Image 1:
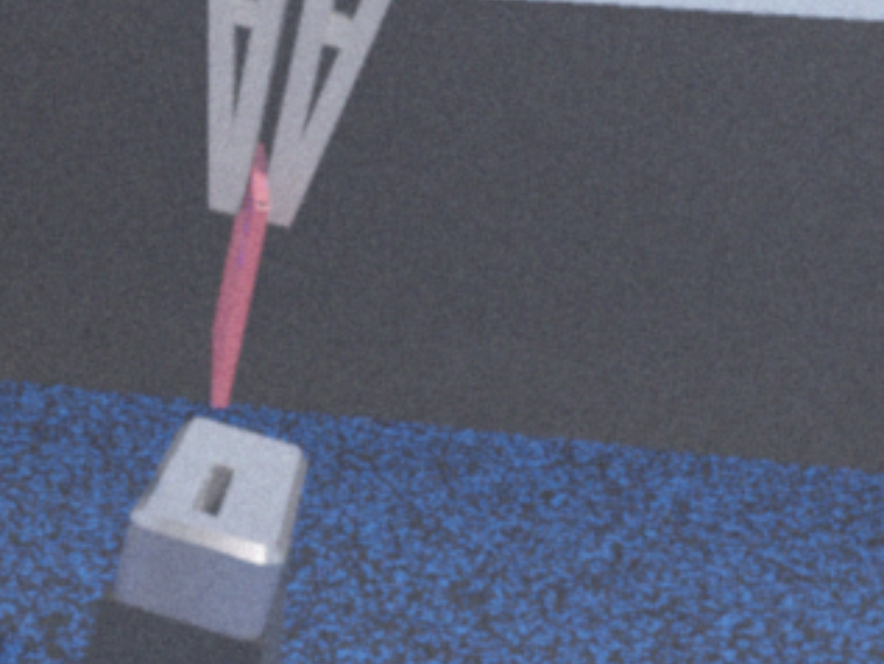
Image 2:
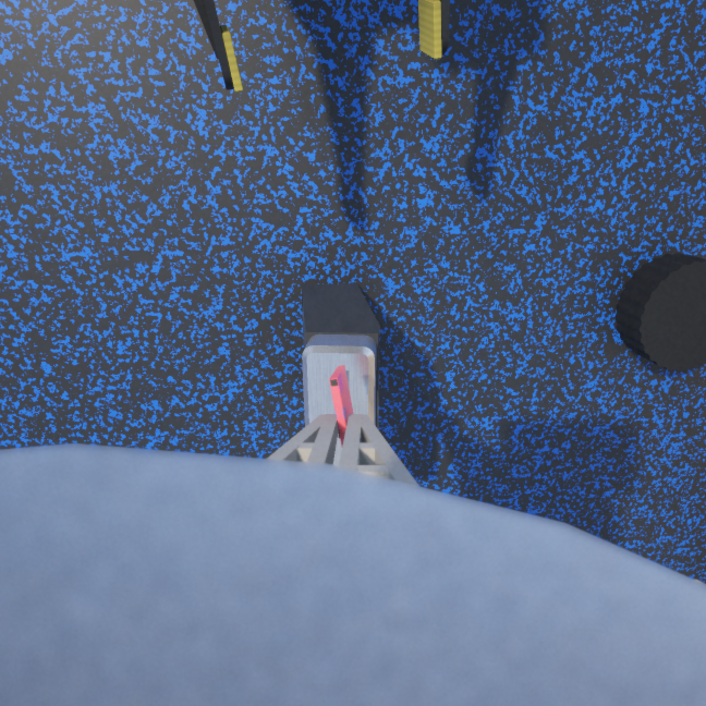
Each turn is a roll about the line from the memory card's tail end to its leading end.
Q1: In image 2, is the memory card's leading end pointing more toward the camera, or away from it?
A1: away

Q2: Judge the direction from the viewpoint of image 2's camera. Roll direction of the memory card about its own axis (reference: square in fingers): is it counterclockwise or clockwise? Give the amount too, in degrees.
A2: counterclockwise, 10°
